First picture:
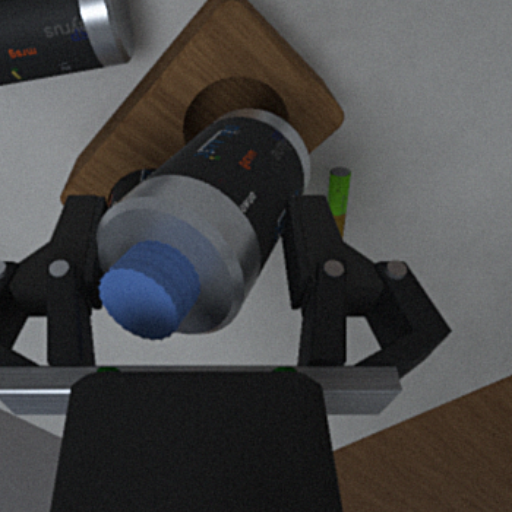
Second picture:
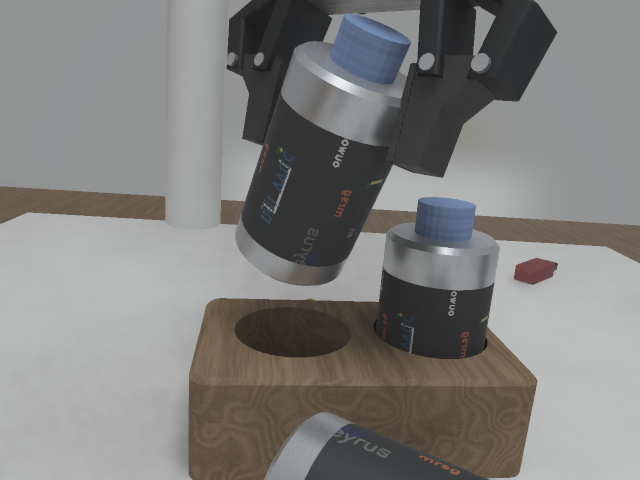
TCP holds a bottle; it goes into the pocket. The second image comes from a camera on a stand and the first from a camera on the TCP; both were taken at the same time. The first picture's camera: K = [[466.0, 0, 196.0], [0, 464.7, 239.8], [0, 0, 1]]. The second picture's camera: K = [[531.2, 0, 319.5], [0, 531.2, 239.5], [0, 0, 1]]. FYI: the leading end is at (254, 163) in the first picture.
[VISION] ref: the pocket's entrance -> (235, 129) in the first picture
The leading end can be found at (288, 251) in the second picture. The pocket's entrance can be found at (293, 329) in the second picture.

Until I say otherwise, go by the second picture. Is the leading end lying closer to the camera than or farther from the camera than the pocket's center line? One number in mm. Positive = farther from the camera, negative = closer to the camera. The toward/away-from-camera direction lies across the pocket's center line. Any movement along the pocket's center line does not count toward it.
+3

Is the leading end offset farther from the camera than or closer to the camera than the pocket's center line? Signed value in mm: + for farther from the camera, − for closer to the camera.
+3

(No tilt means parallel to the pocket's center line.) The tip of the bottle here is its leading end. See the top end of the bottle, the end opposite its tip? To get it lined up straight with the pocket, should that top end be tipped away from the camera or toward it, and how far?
Away from the camera, 19 degrees.

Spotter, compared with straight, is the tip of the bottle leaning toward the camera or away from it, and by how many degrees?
Away from the camera, 19°

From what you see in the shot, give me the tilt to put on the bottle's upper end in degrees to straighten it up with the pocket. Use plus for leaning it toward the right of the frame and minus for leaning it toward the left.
-15°

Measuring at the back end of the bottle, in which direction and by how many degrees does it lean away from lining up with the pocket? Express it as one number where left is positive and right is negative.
-15°

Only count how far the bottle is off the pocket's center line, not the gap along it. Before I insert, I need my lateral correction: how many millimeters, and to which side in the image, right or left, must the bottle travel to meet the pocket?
3 mm, right
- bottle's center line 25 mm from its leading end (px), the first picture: (229, 194)
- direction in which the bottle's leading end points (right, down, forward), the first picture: [0.41, -0.51, 0.75]
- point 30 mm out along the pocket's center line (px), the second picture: (297, 253)
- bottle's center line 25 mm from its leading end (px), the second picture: (311, 195)
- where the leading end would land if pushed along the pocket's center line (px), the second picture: (284, 325)
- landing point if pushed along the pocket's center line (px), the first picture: (246, 129)
